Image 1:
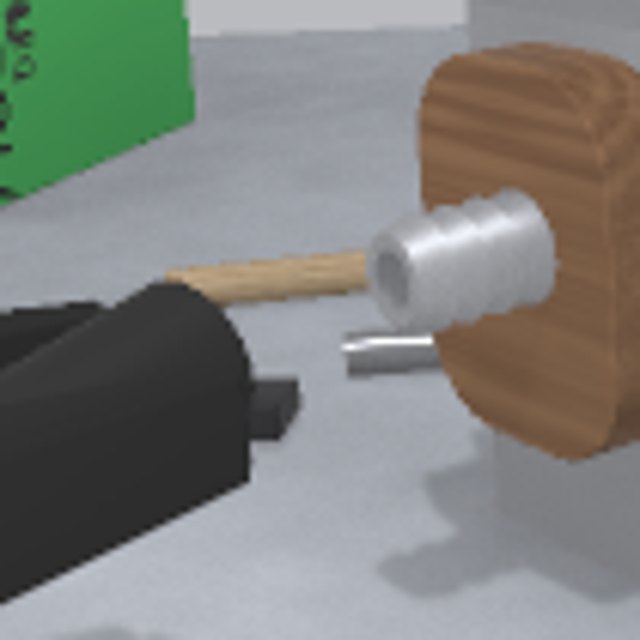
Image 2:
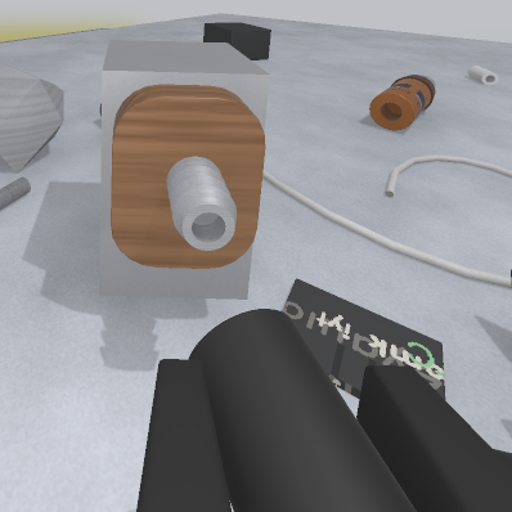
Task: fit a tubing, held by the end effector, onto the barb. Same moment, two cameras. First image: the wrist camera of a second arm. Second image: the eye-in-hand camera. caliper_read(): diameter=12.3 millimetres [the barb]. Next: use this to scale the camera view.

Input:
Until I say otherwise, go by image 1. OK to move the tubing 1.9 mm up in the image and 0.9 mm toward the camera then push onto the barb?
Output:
No. Tilt the tubing's back end 15° up in the image and 11° away from the camera, pivoting on its leading end. Then make that move, and slide it straight on.
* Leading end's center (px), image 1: (195, 353)
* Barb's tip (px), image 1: (392, 280)
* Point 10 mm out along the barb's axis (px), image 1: (304, 303)
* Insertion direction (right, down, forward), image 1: [0.81, -0.16, 0.56]
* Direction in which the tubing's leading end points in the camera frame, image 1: [0.60, -0.35, 0.72]
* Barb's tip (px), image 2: (208, 227)
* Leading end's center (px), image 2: (240, 350)
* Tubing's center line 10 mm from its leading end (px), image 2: (288, 447)
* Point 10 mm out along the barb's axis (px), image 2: (221, 268)
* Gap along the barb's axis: 21.9 mm
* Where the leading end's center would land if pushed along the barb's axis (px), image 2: (206, 237)
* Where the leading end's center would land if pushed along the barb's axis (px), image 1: (392, 300)
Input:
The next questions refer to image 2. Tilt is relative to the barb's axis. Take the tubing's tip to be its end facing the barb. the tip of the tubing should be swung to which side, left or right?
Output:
right
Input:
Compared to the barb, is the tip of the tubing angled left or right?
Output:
Left.
